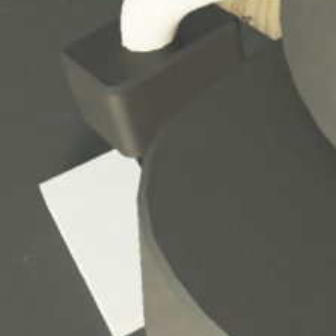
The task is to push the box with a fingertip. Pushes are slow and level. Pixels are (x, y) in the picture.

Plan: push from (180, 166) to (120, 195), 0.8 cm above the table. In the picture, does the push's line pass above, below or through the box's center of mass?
Above it

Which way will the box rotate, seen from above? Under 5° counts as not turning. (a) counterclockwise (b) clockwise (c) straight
a
